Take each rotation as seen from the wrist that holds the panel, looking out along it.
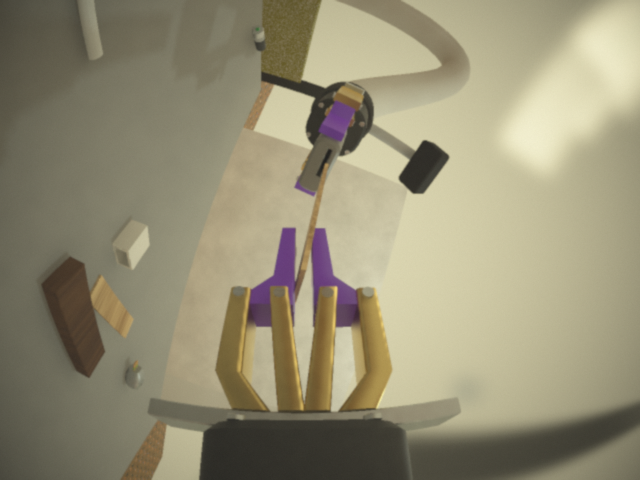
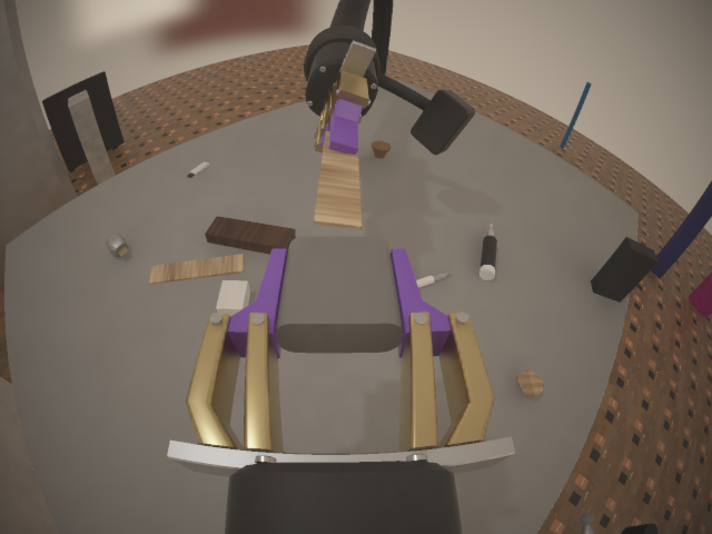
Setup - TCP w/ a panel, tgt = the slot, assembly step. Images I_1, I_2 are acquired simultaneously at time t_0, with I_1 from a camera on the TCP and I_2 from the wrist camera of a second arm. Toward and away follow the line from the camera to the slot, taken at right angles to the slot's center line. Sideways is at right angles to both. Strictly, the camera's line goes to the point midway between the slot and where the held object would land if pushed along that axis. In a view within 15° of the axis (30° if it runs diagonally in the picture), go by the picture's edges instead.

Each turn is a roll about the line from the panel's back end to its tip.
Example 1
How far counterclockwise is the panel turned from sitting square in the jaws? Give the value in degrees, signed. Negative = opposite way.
-12

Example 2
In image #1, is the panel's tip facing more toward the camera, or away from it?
away

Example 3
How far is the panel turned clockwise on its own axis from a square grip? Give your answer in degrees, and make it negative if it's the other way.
12
